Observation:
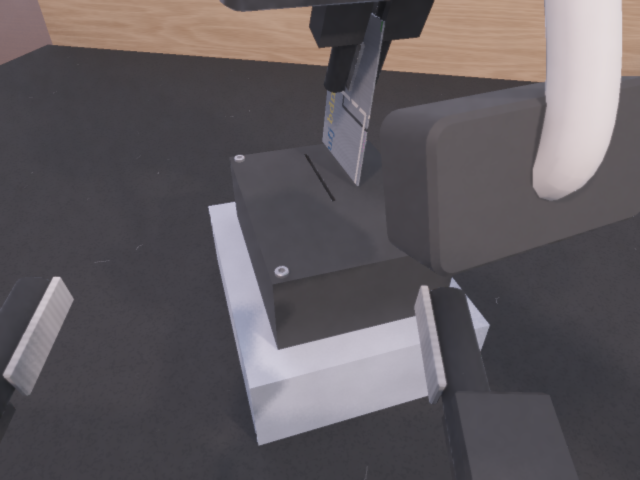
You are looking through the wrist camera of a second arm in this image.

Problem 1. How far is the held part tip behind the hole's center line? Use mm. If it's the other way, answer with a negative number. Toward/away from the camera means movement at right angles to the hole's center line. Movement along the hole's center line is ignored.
11.4
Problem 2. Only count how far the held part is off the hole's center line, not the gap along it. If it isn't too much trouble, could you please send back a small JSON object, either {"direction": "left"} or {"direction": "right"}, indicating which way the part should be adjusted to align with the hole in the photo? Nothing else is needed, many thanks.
{"direction": "left"}
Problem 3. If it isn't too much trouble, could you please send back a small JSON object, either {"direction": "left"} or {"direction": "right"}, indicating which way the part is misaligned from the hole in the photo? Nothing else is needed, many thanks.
{"direction": "right"}
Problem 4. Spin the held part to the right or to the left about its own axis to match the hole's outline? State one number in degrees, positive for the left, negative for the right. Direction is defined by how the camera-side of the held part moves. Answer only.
3
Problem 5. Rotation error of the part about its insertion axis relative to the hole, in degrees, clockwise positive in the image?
-3
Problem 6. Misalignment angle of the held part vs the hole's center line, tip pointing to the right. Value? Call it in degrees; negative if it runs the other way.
-4
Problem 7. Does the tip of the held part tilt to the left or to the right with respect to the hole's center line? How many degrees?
4° left
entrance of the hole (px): (318, 175)
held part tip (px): (339, 162)
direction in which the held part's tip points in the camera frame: [-0.08, 0.77, 0.63]
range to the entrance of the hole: 27.2 cm
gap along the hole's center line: 2.7 mm
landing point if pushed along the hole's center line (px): (339, 166)
